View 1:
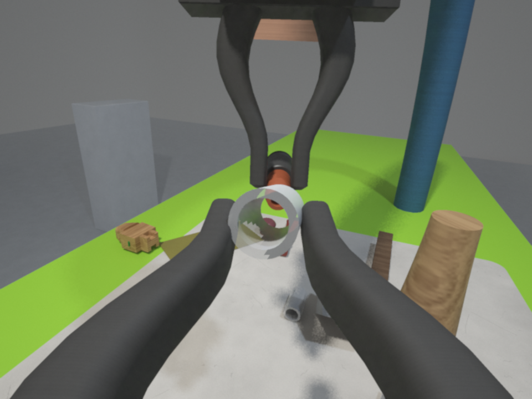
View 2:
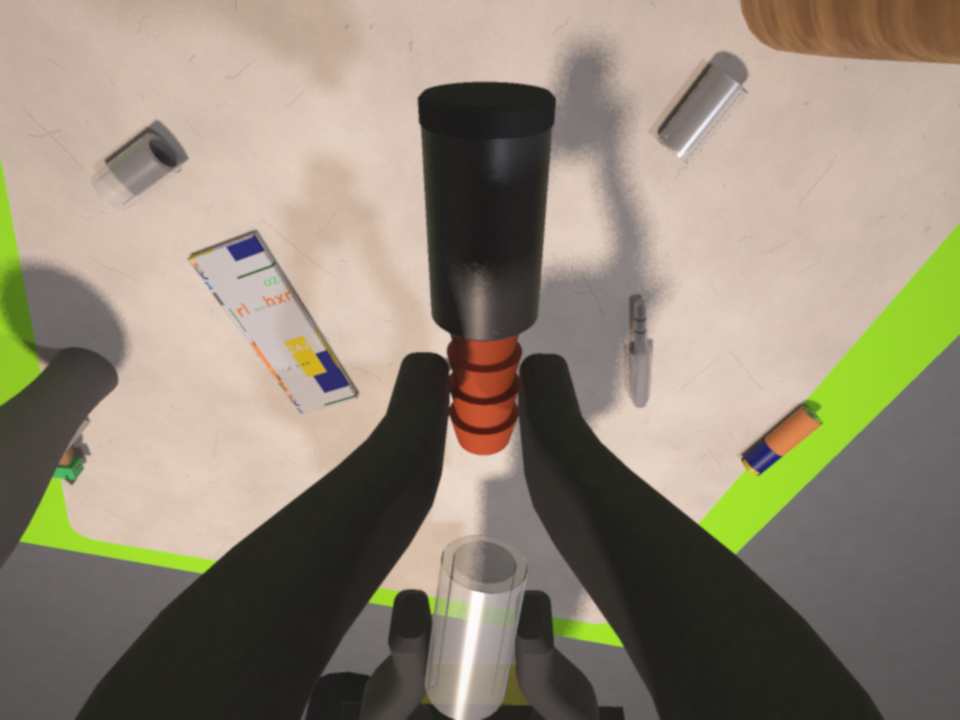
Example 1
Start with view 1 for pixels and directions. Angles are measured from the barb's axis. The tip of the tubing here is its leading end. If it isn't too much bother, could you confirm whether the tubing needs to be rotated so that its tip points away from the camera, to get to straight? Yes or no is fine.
No
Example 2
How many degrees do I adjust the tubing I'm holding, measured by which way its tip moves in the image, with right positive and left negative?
-7.0°
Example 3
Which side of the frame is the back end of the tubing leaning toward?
Left
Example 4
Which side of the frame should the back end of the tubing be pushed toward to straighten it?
Right
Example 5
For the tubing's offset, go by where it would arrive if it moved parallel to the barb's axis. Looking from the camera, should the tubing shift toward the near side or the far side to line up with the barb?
Far side
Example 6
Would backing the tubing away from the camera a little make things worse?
No
